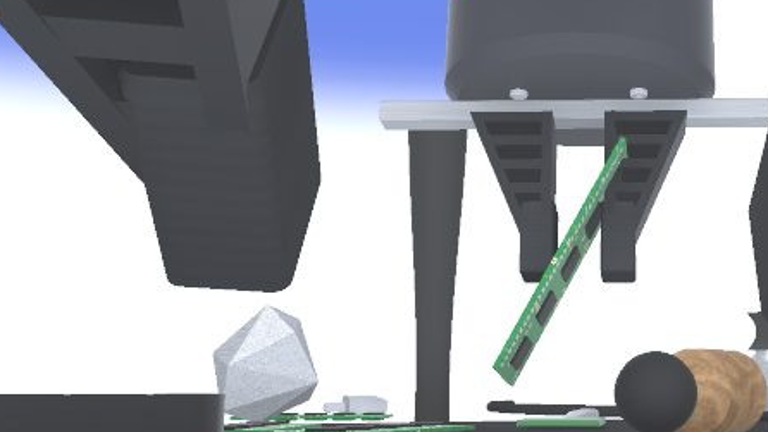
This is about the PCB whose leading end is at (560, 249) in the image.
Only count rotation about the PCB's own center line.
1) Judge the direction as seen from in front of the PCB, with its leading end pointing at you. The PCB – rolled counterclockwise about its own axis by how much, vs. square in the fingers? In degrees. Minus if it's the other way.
-28
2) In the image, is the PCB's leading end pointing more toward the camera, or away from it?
toward
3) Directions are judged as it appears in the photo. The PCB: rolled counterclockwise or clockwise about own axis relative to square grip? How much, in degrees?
clockwise, 28°
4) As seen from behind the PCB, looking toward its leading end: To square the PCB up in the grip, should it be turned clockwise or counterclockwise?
clockwise
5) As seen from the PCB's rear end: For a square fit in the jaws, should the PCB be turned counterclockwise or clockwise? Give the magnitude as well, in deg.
clockwise, 28°
